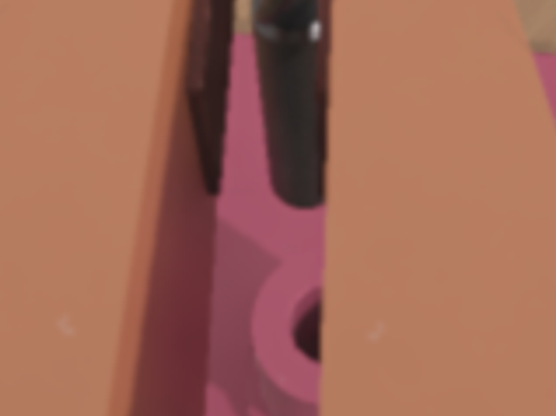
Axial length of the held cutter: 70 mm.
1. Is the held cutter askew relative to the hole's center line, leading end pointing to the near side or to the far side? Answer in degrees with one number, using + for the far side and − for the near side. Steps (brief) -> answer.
If it were straight, the held cutter would be seen about 23° from end-on
It's seen about 26° from end-on
Its back end leans 26 - 23 = 3° to the far side, so its leading end points to the near side
Answer: -3
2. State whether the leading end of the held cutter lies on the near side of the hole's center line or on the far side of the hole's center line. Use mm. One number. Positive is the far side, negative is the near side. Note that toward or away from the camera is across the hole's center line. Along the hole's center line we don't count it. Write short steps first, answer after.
Leading end at [306, 178], hole at [327, 323]
Gap along the axis ≈ 26.1 mm
Pushed straight in, it lands at [311, 271]
Its miss has a component of 53.0 px to the far side
Scale that way ≈ 9.09 px/mm
Offset = 53.0 / 9.09 = 5.8 mm
Answer: 5.8
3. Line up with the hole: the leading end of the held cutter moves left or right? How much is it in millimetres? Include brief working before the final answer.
Leading end at [306, 178], hole at [327, 323]
Gap along the axis ≈ 26.1 mm
Pushed straight in, it lands at [311, 271]
Its miss has a component of 13.8 px left
Scale that way ≈ 8.91 px/mm
Offset = 13.8 / 8.91 = 1.5 mm
Answer: 1.5 mm right
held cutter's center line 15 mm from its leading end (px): [300, 101]
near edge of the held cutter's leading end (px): [307, 206]
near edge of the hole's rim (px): [329, 362]
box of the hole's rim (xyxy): [289, 284, 365, 362]
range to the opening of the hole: 16.2 cm
